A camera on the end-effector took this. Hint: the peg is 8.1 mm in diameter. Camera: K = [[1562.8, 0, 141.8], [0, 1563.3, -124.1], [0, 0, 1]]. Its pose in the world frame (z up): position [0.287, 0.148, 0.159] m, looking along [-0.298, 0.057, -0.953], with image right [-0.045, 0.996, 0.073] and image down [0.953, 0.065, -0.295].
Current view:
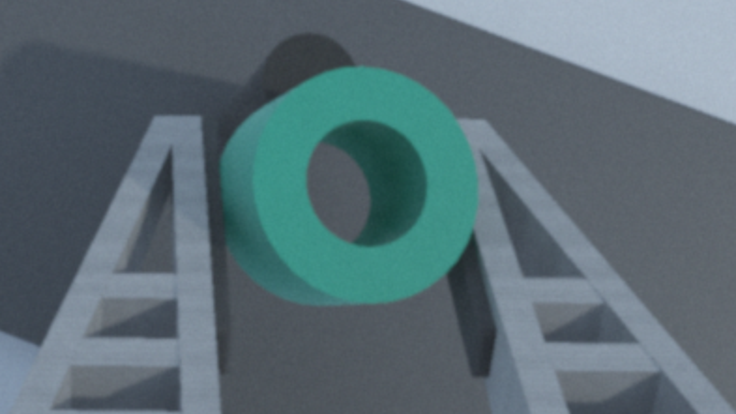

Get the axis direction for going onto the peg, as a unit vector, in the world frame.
[0.00, 0.00, -1.00]

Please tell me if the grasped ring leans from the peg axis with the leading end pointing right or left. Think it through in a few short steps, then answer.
Leading end at (315, 198)
10 mm back along its center line: (350, 187)
If it were straight, that would be at (339, 184)
The difference has a component of 10.2 px right
At about 13.42 px/mm, that's 10.2 / 13.42 = 0.8 mm
Its rear end leans asin(0.8 / 10) = 5° that way, so its leading end points left
Final answer: Left

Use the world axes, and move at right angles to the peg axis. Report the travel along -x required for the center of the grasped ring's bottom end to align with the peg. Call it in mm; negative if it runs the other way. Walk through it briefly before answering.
Move right ≈ 0.3 mm, along [-0.05, 1.00, 0.00]
Move toward the bottom of the picture ≈ -9.8 mm, along [1.00, 0.05, 0.00]
x: 0.3 × -0.05 + -9.8 × 1.0 = -9.8 mm
Final answer: 9.8

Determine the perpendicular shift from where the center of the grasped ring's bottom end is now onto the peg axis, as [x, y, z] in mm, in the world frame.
[-9.8, -0.1, 0.0]

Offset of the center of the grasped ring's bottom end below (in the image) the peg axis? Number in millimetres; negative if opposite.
9.8

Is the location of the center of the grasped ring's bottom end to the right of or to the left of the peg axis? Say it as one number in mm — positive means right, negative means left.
-0.3
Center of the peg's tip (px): (310, 80)
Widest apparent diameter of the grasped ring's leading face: 212 px
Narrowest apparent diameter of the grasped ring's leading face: 198 px
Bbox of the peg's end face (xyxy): [262, 33, 358, 129]
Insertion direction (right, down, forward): [-0.07, 0.29, 0.95]
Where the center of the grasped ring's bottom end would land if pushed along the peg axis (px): (310, 201)
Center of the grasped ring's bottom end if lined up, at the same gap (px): (315, 75)
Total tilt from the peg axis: 5°
